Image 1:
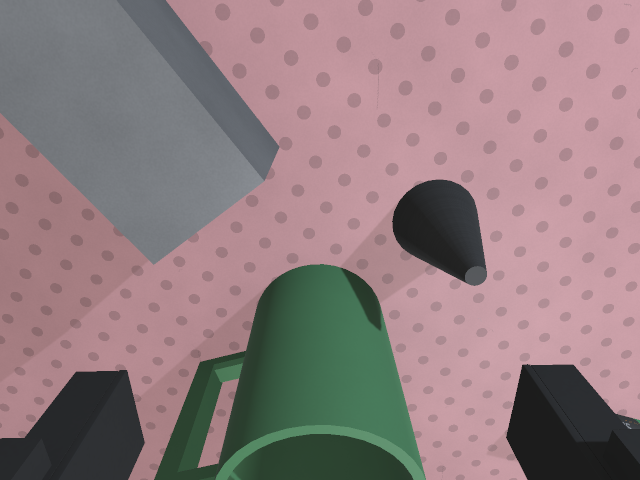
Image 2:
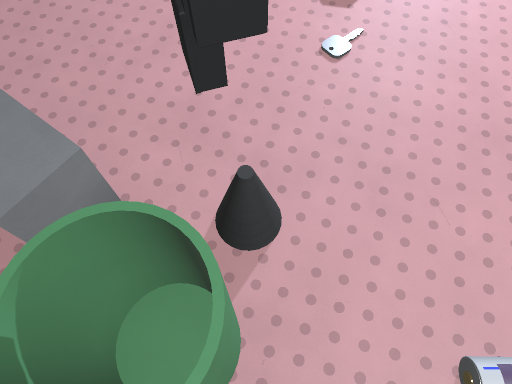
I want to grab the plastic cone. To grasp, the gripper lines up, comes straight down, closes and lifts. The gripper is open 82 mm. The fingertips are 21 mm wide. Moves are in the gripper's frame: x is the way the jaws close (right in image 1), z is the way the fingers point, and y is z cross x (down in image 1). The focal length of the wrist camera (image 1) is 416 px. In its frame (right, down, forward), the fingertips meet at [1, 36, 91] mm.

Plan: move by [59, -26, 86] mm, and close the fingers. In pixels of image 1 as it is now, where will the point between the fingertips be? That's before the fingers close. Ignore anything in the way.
[473, 181]

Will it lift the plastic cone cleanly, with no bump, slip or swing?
No.
